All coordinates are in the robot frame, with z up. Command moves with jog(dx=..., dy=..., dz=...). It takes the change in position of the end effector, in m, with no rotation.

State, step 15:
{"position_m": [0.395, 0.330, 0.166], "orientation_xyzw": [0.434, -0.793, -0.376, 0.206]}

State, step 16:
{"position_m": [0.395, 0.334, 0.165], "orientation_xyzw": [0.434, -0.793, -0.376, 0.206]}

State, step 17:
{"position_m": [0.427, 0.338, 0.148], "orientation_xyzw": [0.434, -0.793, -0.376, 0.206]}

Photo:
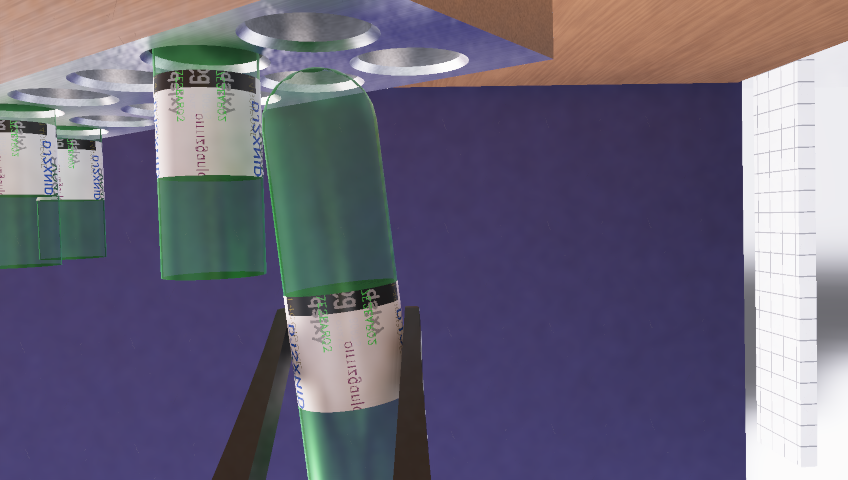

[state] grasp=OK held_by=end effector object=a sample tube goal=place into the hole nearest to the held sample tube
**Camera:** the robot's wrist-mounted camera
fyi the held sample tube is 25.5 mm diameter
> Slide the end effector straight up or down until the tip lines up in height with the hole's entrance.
jog(dx=0.000, dy=0.000, dz=-0.007)

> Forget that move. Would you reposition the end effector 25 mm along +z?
jog(dx=0.000, dy=0.000, dz=0.025)
